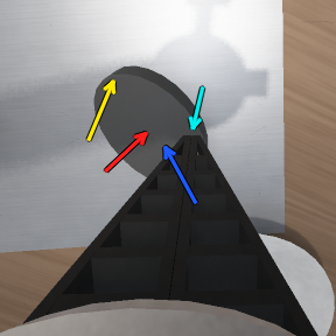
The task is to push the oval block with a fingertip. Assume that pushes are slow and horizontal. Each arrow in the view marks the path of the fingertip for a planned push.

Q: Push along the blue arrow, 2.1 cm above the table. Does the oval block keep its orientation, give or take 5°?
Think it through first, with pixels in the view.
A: The push goes from (195, 202) to (165, 147).
In the view, it goes mostly up.
The center of mass is at (155, 125). Projected to the push's height, it's at (154, 129).
The push's line passes through the center of mass.
Pushing up, through the center of mass, slides it with almost no turn.
Answer: Yes
